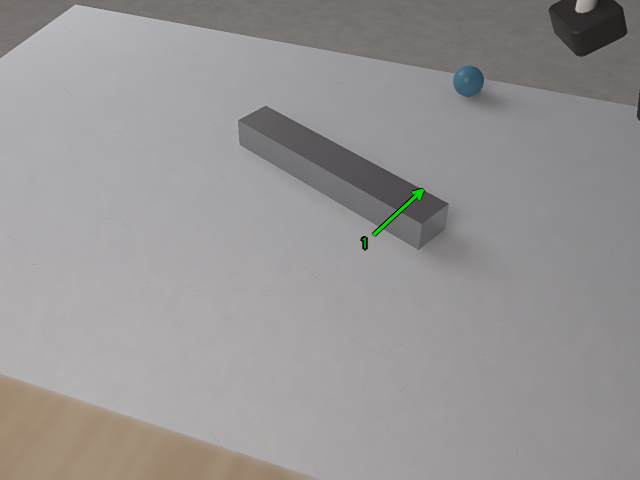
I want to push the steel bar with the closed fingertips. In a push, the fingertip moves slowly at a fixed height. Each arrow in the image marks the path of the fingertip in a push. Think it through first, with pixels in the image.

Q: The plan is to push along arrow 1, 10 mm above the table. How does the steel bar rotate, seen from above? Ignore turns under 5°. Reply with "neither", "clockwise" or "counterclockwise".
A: Center of mass: (336, 171)
Path: (374, 234) to (422, 190)
Looking along the push, its line passes 82 mm right of the center of mass.
Pushing on the right turns it counterclockwise.
Answer: counterclockwise
